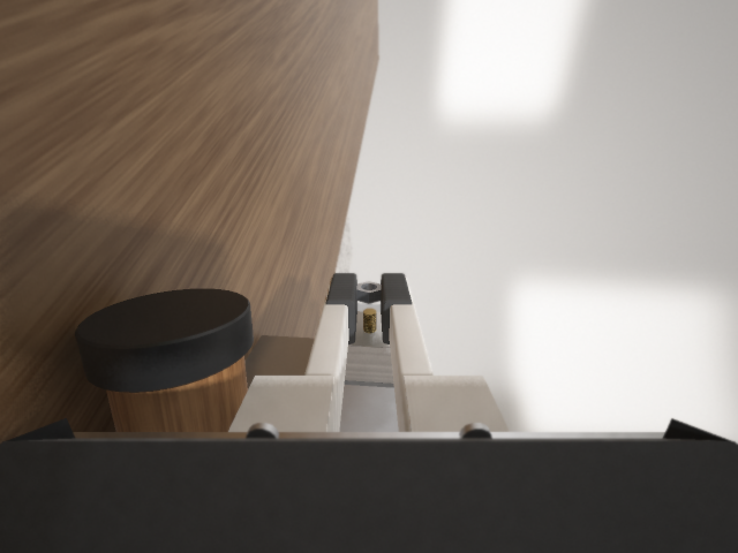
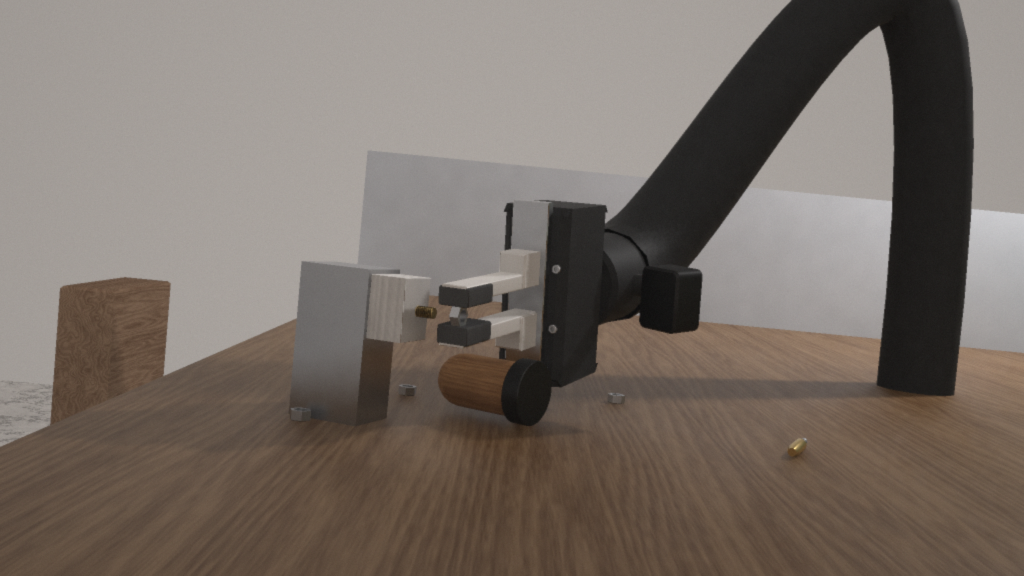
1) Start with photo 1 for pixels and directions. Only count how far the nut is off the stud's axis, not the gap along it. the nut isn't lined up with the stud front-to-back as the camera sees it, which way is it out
forward, toward the camera
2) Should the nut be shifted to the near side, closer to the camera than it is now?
No
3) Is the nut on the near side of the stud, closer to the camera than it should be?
Yes
